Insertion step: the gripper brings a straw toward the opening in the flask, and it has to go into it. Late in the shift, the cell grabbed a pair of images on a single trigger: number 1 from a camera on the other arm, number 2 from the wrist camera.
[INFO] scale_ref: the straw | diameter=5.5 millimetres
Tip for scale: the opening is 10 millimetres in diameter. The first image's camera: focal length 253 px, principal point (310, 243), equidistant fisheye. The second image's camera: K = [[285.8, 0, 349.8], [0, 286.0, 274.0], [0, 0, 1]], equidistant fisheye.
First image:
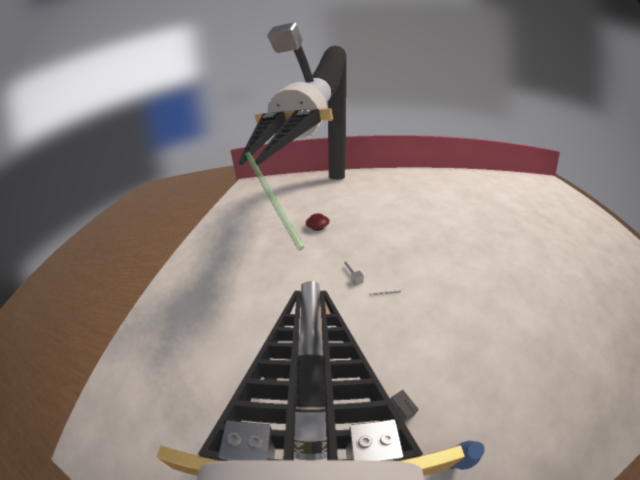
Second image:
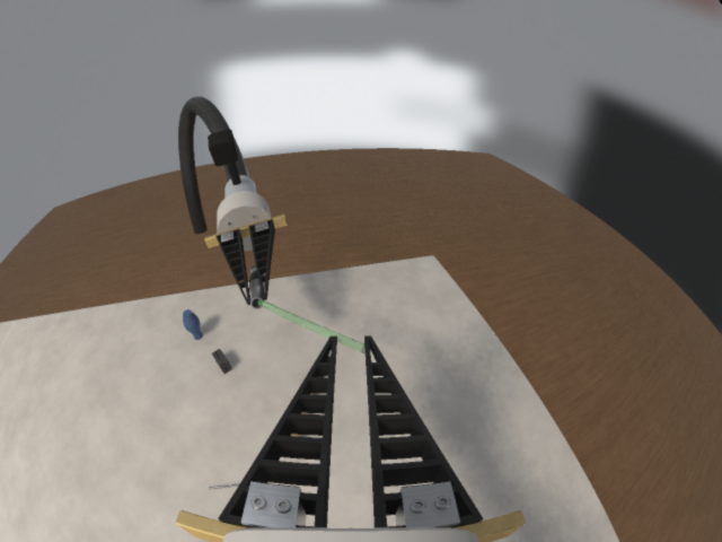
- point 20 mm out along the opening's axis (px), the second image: (257, 311)
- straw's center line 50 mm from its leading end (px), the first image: (275, 203)
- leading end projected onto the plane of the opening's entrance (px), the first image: (300, 278)
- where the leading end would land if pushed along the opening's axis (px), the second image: (260, 292)
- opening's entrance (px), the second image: (257, 303)
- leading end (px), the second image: (260, 302)
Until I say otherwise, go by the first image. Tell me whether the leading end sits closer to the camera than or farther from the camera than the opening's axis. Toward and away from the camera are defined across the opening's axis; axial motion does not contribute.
closer
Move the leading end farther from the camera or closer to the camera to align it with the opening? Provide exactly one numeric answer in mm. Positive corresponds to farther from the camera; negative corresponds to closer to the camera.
10.0
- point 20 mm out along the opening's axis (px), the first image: (310, 261)
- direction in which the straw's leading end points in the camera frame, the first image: [0.45, 0.73, -0.52]
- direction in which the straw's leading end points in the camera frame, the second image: [-0.68, -0.12, 0.72]
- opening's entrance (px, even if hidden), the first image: (310, 285)
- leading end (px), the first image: (301, 248)
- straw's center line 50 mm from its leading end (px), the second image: (287, 315)
